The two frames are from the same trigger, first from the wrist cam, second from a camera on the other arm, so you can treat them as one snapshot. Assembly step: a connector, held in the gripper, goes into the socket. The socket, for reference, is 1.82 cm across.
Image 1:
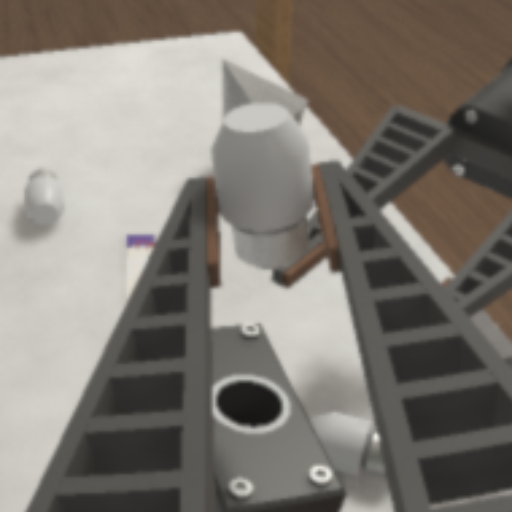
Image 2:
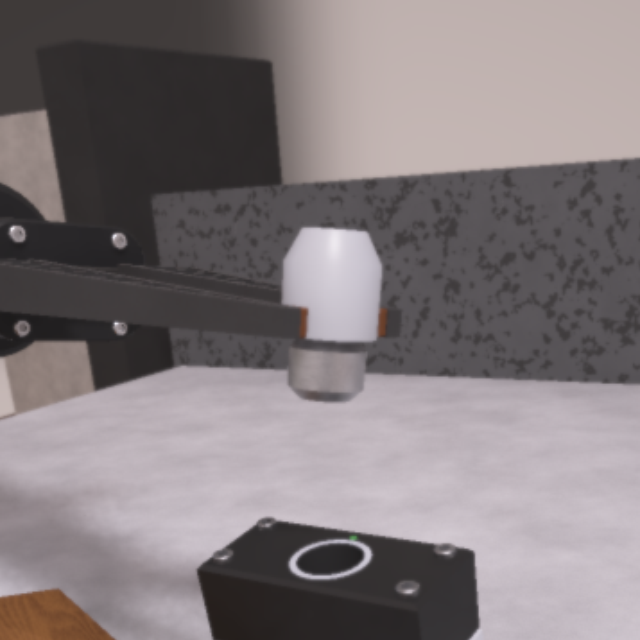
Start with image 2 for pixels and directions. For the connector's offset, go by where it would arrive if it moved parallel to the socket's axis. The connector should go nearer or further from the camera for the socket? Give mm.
Further, 4.7 mm.
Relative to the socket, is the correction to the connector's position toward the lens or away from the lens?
Away from the lens
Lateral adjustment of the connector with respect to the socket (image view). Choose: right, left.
Left
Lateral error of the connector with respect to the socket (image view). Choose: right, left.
Right
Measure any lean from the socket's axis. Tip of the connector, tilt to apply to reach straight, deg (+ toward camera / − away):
-9°
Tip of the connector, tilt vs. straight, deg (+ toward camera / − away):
9°
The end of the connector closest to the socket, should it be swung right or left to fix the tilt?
It should be swung right.
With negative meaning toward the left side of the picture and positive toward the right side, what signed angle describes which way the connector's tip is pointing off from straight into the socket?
-12°
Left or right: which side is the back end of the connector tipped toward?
Right
